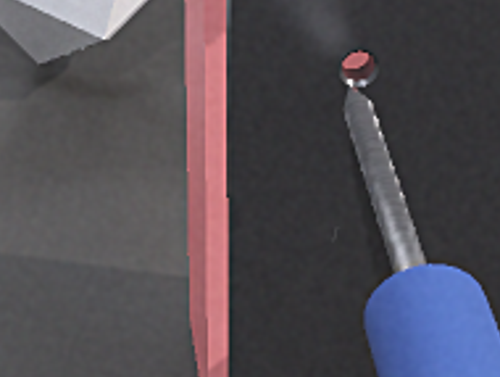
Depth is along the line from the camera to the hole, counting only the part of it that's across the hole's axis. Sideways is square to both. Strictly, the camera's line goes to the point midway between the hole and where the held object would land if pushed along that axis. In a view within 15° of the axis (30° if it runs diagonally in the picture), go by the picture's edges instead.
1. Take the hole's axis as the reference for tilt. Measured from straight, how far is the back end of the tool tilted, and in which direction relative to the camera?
3°, away from the camera
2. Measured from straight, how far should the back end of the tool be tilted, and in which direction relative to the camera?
3°, toward the camera
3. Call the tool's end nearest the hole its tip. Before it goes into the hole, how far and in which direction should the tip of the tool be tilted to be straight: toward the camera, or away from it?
3° away from the camera
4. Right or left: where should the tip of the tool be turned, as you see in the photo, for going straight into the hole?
left
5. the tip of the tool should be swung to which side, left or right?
left
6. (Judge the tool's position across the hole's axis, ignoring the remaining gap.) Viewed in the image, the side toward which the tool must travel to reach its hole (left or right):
Right
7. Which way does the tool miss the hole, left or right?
left
